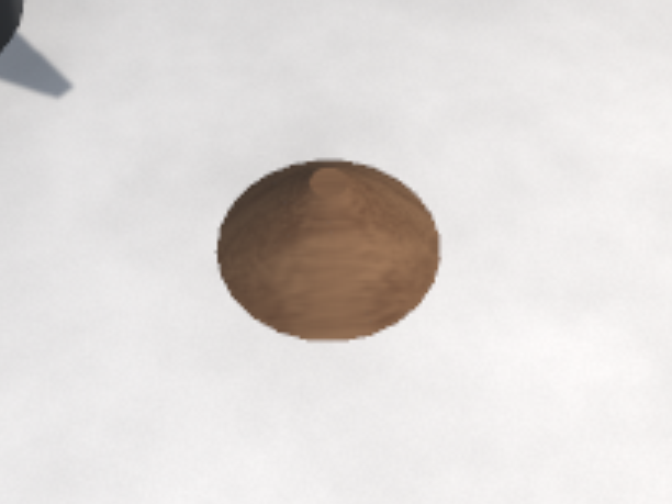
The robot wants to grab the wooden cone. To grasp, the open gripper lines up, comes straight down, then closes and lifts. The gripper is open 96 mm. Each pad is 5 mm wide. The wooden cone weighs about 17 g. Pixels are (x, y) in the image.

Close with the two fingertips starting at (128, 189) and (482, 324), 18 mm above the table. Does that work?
No
